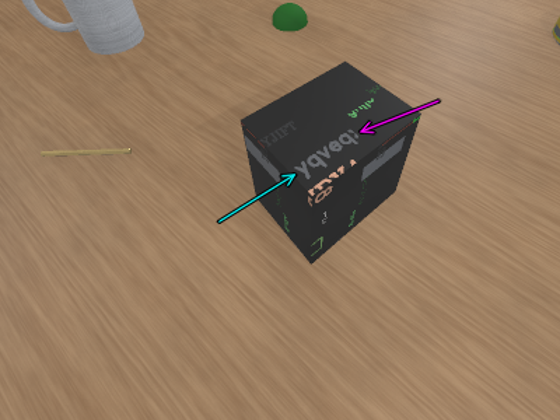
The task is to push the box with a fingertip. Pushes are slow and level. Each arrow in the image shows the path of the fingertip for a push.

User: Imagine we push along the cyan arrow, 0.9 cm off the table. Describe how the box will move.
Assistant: It slides, and turns clockwise by about 25° (seen from above).
